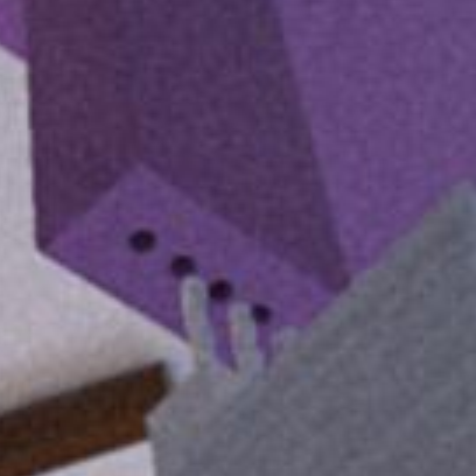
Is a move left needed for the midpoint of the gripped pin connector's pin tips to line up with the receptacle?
yes

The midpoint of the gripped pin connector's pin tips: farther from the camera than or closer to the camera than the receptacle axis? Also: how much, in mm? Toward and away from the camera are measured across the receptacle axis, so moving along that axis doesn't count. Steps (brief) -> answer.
Tip at [262, 324], receptacle at [201, 279]
Gap along the axis ≈ 8.0 mm
Pushed straight in, it lands at [237, 202]
Its miss has a component of 68.9 px closer to the camera
Scale that way ≈ 16.25 px/mm
Offset = 68.9 / 16.25 = 4.2 mm
=> closer, 4.2 mm

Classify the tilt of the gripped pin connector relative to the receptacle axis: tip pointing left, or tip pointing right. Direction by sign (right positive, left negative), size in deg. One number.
-1

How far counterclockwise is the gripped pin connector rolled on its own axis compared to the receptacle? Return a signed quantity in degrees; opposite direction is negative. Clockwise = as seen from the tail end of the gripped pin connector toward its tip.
+4

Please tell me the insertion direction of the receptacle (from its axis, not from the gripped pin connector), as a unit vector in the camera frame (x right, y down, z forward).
[-0.17, -0.53, 0.83]
